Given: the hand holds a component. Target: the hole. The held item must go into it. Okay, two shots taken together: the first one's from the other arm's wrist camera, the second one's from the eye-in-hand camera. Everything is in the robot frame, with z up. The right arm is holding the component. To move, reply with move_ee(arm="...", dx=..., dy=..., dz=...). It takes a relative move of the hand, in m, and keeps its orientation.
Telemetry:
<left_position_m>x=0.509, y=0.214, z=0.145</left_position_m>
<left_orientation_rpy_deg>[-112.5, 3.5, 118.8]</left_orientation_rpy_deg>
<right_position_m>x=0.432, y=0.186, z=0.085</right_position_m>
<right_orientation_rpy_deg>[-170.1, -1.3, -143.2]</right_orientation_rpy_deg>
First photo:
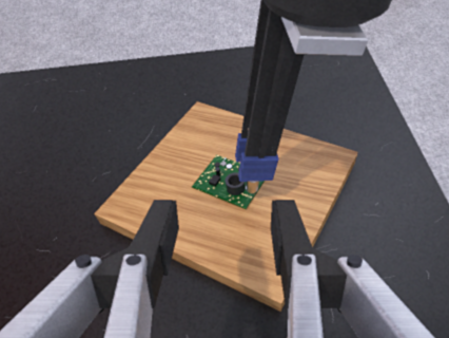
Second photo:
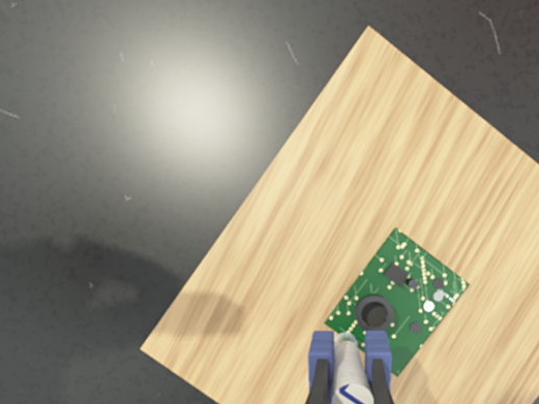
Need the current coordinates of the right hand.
x=0.432, y=0.186, z=0.085
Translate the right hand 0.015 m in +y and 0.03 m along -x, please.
move_ee(arm="right", dx=-0.030, dy=0.015, dz=0.000)
